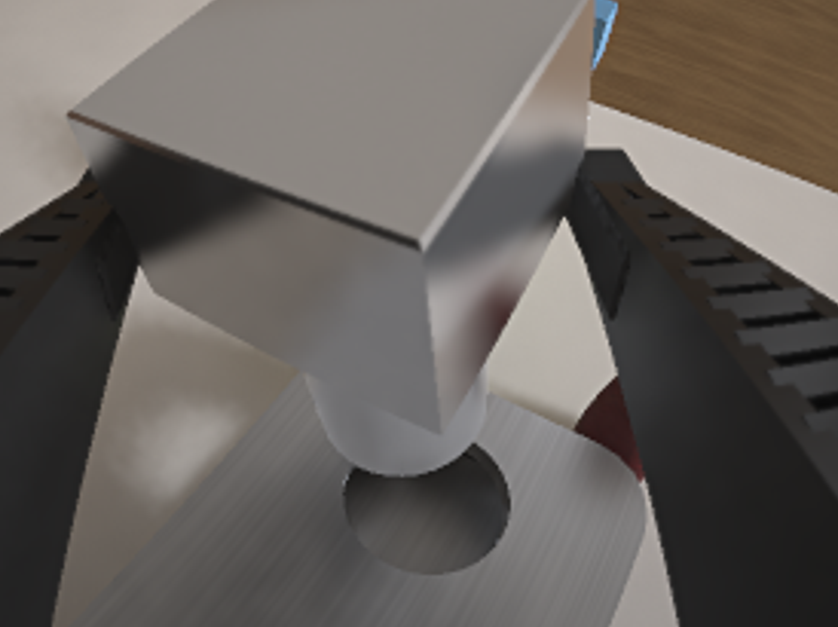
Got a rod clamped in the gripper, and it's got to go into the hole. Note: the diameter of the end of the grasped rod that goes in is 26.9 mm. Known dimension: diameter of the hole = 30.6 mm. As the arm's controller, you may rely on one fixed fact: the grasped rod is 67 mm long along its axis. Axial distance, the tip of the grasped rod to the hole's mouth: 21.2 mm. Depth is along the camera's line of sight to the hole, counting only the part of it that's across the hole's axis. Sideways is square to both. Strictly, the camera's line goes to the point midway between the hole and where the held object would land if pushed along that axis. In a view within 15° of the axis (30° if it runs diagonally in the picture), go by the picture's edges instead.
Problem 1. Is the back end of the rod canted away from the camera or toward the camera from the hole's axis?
toward

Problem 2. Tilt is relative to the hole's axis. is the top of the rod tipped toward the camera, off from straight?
yes

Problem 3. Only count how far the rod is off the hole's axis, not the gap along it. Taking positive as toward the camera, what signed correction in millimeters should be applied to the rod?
+4.5 mm

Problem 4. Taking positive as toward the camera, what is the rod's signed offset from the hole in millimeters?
-4.5 mm

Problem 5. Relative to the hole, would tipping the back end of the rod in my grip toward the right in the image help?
Yes

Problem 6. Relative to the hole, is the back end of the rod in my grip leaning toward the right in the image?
No

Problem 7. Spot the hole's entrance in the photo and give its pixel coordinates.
[428, 497]

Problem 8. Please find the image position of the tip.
[403, 401]

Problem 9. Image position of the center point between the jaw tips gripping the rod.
[362, 178]

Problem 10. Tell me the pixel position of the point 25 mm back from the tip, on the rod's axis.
[387, 311]

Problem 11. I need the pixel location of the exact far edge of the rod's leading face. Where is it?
[426, 335]

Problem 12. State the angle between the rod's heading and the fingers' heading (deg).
78.3°

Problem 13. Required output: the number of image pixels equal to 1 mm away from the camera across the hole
4.8

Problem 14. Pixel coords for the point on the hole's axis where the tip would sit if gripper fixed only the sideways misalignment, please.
[453, 442]

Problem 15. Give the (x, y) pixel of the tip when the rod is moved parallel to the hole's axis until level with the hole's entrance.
[385, 459]
